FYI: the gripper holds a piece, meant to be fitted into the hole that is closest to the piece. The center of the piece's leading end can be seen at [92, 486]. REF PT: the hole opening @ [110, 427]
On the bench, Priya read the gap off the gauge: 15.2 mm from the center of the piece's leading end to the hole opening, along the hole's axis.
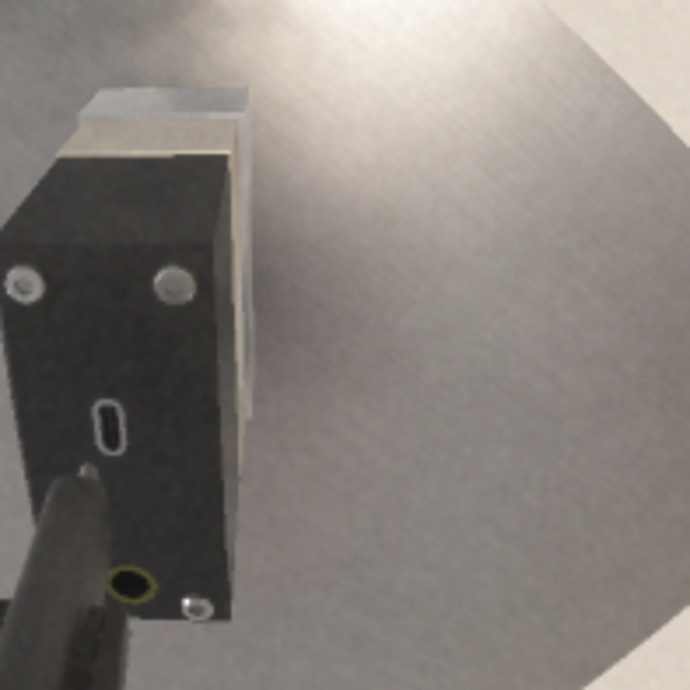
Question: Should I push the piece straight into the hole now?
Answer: Yes. It's lined up and straight, so guide it straight in.

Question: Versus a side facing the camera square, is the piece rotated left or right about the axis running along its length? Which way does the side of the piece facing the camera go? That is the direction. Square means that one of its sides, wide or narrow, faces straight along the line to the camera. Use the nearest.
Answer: left
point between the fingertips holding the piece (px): [58, 612]
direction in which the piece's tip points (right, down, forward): [-0.01, -0.32, 0.95]
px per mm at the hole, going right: 6.5
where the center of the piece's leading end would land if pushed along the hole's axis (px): [109, 428]
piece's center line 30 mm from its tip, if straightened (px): [48, 639]
